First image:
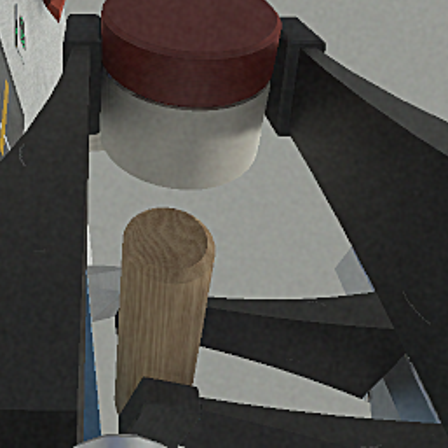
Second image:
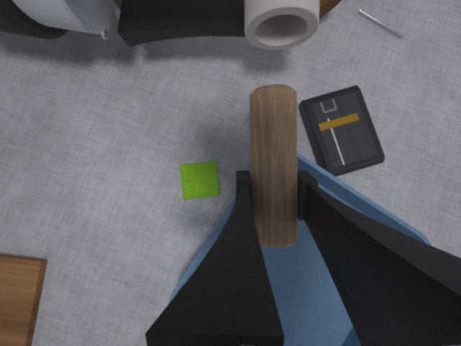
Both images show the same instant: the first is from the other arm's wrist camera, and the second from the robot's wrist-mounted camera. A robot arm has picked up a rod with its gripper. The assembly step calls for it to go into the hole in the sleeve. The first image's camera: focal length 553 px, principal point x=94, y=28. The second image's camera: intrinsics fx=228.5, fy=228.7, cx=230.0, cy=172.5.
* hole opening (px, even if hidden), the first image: x=176, y=133
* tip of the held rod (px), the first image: x=169, y=237
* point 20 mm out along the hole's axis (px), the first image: x=169, y=202
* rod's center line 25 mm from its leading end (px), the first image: x=161, y=305
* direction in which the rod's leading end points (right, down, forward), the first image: [0.01, -0.87, -0.49]
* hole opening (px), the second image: x=280, y=31
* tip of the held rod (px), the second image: x=272, y=91
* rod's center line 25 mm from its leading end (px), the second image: x=273, y=145
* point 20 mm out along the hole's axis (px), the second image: x=280, y=75
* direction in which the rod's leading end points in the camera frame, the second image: [-0.01, -1.00, -0.02]
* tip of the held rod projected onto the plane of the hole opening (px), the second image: x=272, y=31
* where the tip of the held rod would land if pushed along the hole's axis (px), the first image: x=179, y=145
